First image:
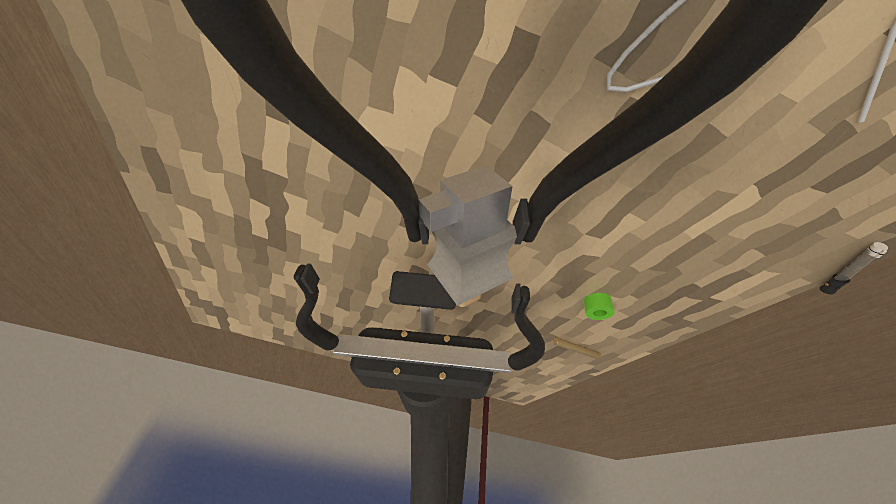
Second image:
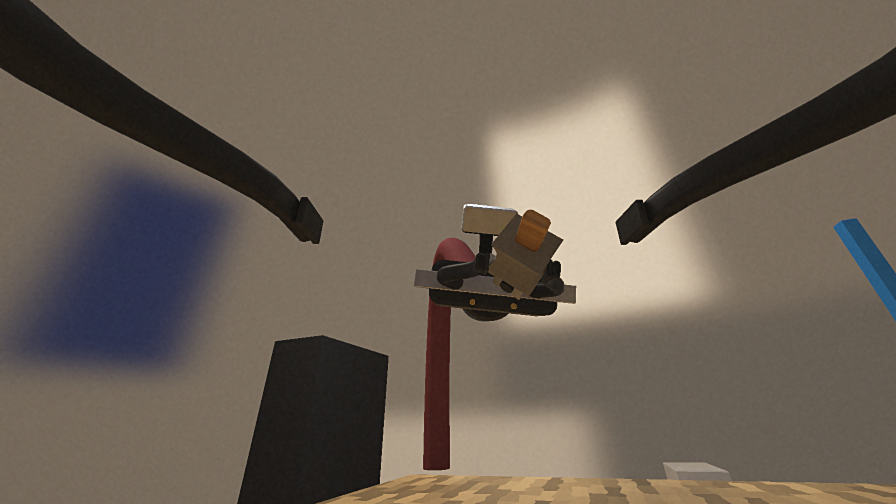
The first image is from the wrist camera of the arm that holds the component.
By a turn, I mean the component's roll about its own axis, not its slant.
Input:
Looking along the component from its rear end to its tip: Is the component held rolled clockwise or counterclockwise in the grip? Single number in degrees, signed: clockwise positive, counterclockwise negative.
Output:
-30.7
